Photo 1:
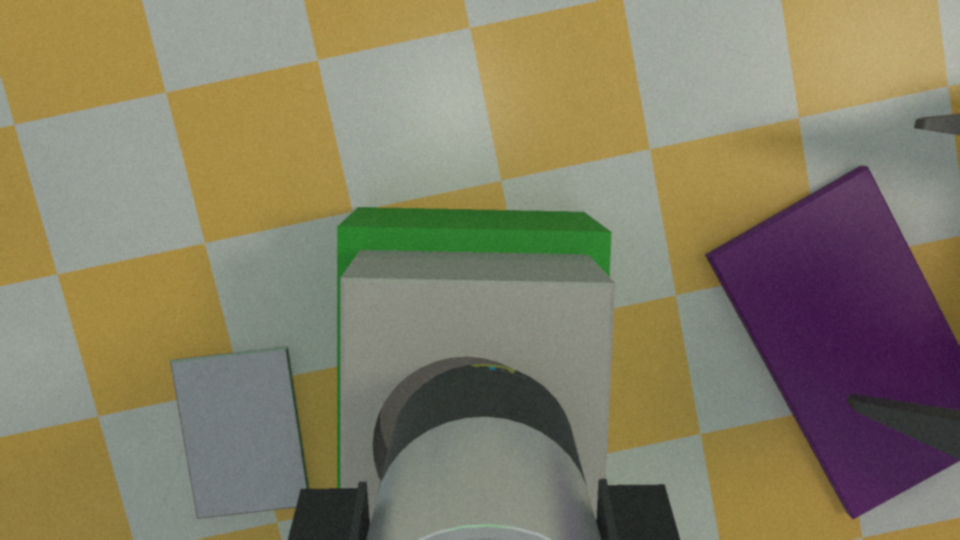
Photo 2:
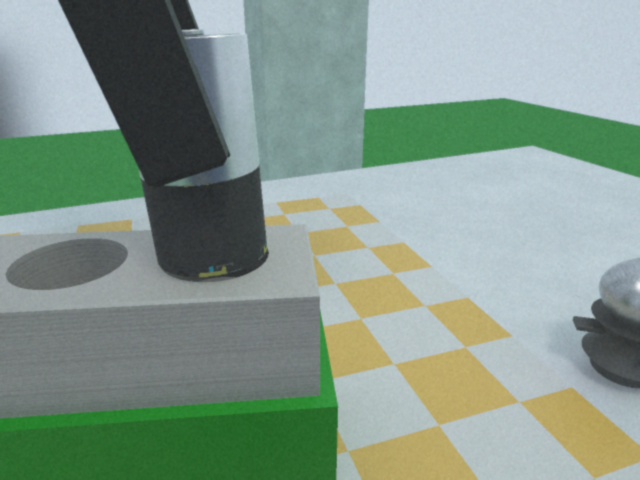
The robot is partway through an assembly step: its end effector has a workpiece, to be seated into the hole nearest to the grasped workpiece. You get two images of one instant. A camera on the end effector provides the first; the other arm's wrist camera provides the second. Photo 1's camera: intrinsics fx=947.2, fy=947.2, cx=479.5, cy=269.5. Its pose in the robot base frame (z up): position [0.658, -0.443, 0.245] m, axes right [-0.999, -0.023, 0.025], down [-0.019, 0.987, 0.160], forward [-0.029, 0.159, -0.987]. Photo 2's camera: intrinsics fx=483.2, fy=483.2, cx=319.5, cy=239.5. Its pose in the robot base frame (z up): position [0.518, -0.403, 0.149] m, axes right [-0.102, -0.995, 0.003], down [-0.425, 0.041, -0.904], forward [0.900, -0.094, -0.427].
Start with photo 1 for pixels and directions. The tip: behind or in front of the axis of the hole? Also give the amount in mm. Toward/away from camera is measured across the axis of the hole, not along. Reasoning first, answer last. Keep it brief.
Photo 1: tip at x=482, y=451, hole at x=465, y=446
Photo 2: tip at x=213, y=252, hole at x=215, y=255
Let g be the gap along the axis, d the offset away from photo 1's camera, and s the offset to the right in photo 1
s ≈ 3.0 mm
In photo 1 it looks 1.0 mm out along the axis: 0.34 g + 0.94 d - 0.02 s = 1.0
In photo 2 it looks 1.0 mm out along the axis: 0.9 g + 0.03 d - 0.44 s = 1.0
Solving: g = 2.6 mm, d = 0.2 mm
Final answer: Behind, 0.2 mm
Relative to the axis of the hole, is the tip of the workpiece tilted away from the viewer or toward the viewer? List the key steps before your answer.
If it were straight, the workpiece would be seen about 20° from end-on
It's seen about 23° from end-on
Its back end leans 23 - 20 = 3° away from the viewer, so its tip points toward the viewer
Final answer: Toward
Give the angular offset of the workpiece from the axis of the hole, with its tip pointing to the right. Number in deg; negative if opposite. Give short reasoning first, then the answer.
Tip at x=482, y=451
30 mm back along its center line: x=483, y=531
If it were straight, that would be at x=487, y=522
The difference has a component of 5.1 px to the left
At about 6.77 px/mm, that's 5.1 / 6.77 = 0.8 mm
Its back end leans asin(0.8 / 30) = 2° that way, so its tip points to the right
Final answer: 2
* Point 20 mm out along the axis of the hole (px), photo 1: x=466, y=489
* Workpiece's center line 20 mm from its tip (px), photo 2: x=204, y=189
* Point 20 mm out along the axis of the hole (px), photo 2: x=208, y=195
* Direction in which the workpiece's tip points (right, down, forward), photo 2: [0.04, 0.91, 0.41]
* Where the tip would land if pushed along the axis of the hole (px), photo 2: x=214, y=259
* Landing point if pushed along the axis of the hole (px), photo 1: x=481, y=446
